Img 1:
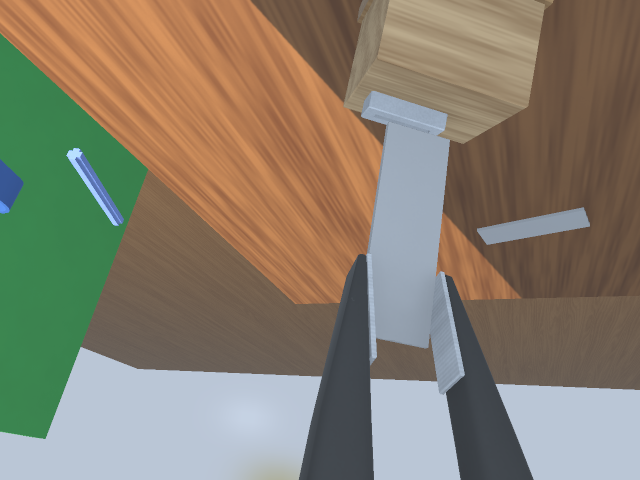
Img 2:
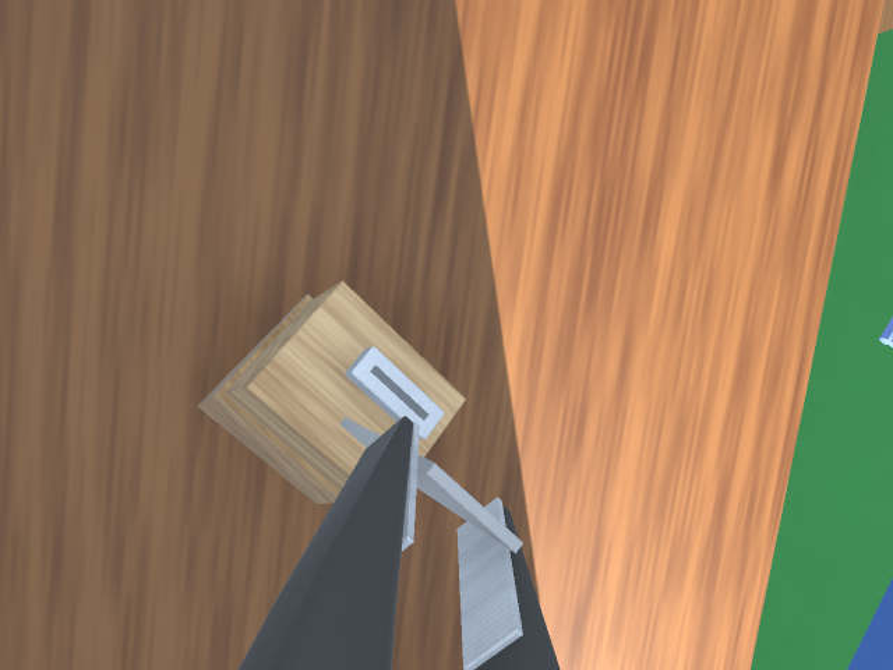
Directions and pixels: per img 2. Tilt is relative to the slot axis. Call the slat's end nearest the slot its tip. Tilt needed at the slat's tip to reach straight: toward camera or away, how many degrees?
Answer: Toward, 6°

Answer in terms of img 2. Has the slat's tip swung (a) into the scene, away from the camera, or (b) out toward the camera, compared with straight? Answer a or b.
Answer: a

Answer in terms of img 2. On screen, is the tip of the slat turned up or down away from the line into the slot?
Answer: up

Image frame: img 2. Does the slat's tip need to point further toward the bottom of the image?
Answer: Yes

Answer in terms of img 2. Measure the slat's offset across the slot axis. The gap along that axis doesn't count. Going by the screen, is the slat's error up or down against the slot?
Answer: The error is down on the screen.

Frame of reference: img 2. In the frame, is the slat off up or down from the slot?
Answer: down

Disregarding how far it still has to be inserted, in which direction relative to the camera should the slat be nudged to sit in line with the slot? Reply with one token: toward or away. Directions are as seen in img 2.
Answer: away

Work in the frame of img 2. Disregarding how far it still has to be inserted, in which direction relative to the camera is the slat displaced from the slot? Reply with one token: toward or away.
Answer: toward
